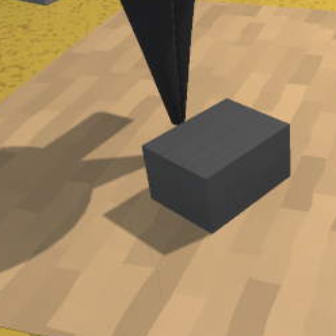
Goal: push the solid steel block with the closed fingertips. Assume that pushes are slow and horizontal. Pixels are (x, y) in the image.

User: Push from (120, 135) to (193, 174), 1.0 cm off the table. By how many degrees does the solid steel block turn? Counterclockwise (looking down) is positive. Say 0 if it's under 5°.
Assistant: 22
